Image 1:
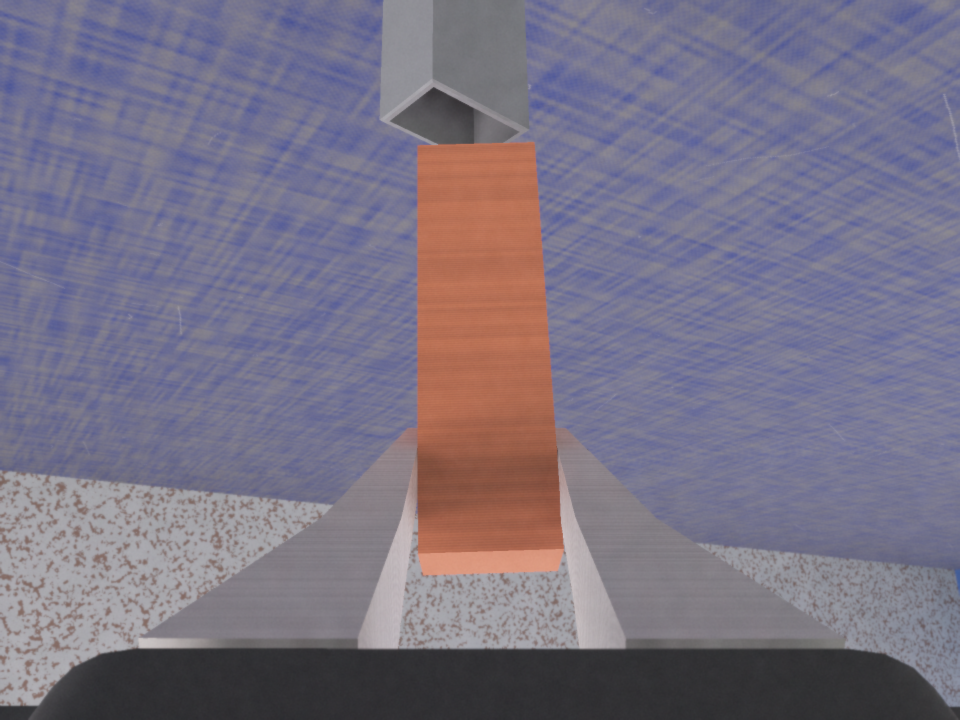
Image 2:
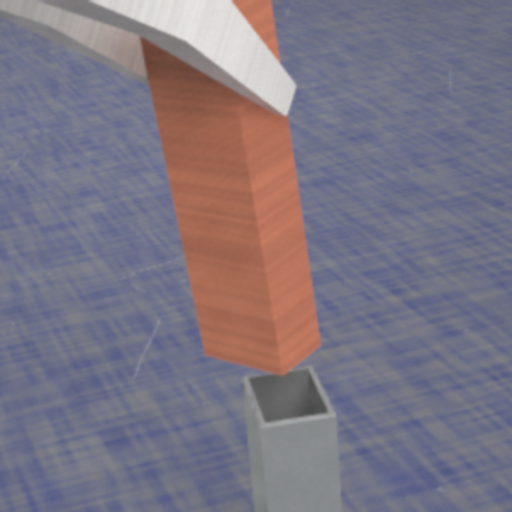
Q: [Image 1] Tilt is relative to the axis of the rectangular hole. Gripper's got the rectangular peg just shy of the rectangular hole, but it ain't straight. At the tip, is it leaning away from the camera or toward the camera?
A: Away
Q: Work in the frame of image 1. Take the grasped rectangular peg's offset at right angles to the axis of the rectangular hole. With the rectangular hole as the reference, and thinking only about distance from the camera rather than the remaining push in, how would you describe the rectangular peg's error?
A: Closer to the camera than the target
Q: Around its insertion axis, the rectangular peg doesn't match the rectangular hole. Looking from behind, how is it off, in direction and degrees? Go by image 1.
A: Counter-clockwise by 41°
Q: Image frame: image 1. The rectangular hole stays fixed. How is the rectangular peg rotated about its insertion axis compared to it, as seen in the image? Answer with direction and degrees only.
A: counterclockwise 41 degrees
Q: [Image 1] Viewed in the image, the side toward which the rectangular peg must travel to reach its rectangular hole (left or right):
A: Left
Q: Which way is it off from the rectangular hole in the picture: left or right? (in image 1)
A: Right
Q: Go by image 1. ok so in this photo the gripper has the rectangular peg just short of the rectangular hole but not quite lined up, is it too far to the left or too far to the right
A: too far to the right
